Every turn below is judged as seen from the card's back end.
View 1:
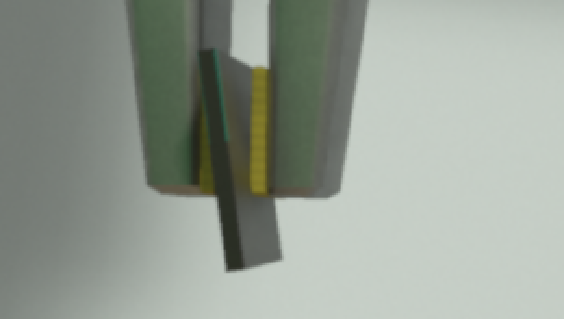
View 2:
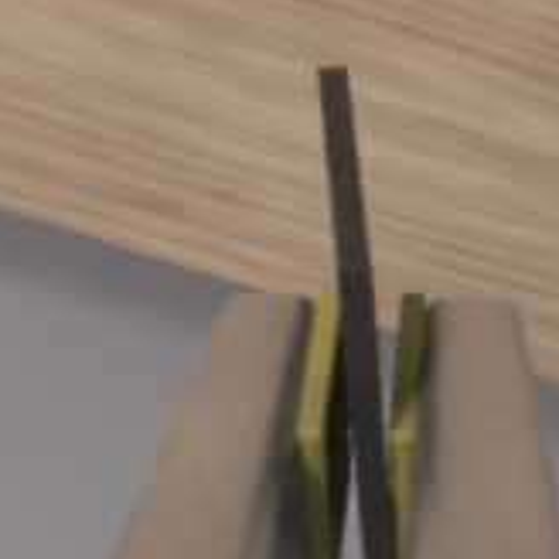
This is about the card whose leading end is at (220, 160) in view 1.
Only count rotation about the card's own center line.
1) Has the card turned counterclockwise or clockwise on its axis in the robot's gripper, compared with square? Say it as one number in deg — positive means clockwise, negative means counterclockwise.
8
